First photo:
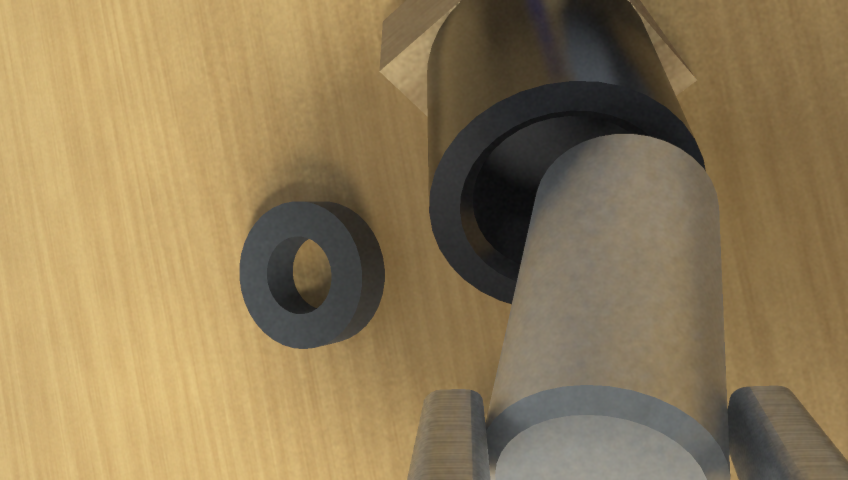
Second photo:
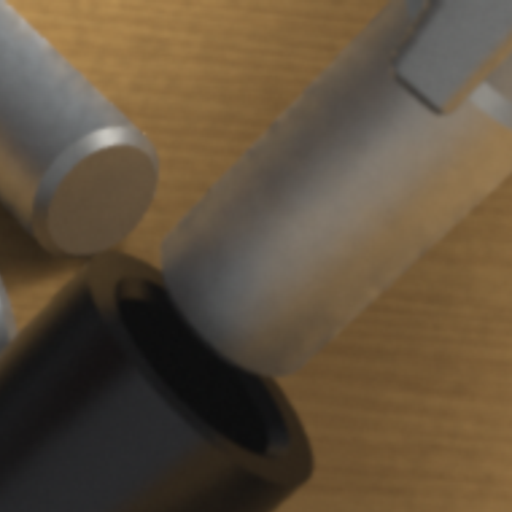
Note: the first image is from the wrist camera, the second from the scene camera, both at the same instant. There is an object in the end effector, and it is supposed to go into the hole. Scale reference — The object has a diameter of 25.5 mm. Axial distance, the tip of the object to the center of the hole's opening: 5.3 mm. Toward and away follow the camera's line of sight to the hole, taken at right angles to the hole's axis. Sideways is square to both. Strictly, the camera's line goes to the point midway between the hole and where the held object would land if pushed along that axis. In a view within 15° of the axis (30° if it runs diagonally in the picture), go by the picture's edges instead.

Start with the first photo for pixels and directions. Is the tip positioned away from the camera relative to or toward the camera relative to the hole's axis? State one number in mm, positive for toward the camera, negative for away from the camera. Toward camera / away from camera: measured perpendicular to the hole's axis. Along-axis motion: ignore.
1
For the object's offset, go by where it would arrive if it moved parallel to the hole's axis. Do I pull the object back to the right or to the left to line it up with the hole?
left
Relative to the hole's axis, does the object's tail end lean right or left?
left
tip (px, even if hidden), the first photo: (625, 204)
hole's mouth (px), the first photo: (567, 205)
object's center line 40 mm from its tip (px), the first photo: (607, 404)
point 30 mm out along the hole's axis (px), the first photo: (596, 340)
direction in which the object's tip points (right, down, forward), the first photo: [0.21, -0.59, 0.78]
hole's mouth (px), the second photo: (203, 366)
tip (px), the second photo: (225, 309)
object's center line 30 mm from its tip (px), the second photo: (372, 164)
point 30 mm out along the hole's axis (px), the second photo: (364, 210)
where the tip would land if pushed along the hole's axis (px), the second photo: (198, 335)
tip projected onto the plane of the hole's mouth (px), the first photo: (619, 184)
